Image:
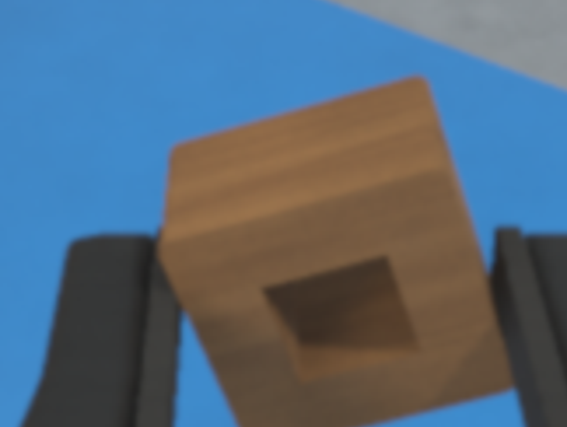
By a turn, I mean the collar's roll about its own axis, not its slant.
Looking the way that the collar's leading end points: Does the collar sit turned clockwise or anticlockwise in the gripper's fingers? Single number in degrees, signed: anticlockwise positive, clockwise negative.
19

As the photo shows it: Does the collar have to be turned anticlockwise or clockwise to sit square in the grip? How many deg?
Clockwise, 19°
